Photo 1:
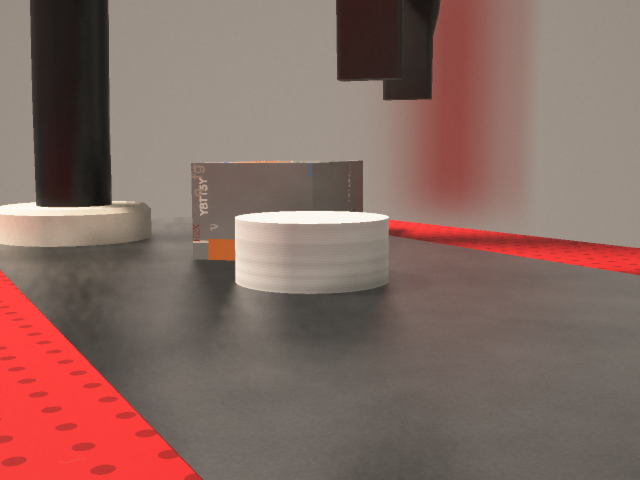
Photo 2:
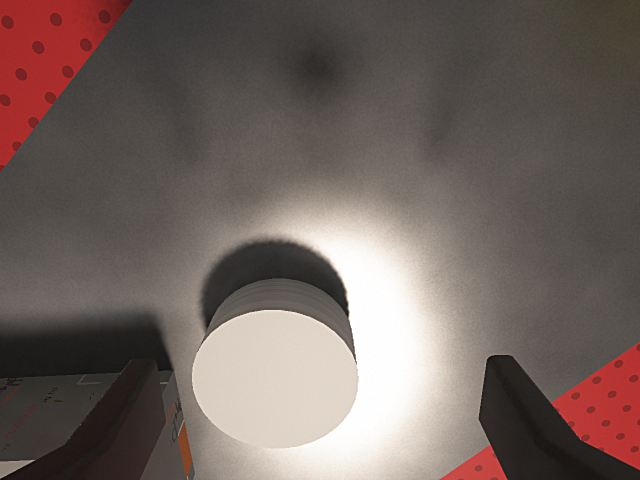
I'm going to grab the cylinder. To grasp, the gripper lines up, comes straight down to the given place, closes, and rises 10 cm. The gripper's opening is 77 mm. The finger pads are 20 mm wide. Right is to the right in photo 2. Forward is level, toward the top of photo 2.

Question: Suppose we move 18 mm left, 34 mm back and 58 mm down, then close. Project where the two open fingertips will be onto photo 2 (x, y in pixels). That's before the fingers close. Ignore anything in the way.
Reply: (177, 366) and (374, 364)

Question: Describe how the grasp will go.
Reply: It's held firmly, and lifts cleanly.

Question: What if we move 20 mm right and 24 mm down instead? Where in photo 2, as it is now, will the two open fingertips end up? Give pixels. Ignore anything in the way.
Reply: (258, 338) and (523, 336)

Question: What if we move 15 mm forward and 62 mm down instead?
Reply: (214, 244) and (427, 242)

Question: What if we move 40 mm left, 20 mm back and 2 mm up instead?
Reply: (7, 463) and (314, 460)

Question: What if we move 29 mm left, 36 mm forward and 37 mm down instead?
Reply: (90, 207) and (354, 205)

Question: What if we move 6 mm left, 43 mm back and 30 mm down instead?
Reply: (189, 438) and (418, 436)

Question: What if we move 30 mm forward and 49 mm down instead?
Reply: (201, 215) and (441, 213)
